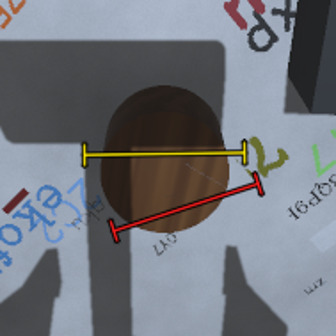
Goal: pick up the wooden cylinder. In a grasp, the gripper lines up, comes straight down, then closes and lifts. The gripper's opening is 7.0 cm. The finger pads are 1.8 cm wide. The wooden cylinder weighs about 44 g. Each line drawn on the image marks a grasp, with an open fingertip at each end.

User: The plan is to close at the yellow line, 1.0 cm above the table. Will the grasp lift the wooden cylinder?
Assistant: Yes.
